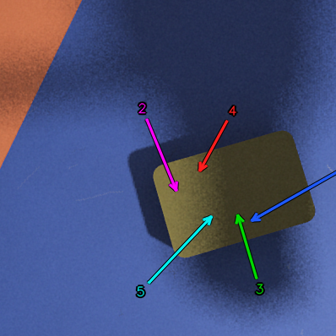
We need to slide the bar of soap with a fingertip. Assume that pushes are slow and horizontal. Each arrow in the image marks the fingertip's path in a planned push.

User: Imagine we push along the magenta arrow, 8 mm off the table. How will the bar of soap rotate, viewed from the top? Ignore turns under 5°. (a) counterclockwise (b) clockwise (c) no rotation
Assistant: a
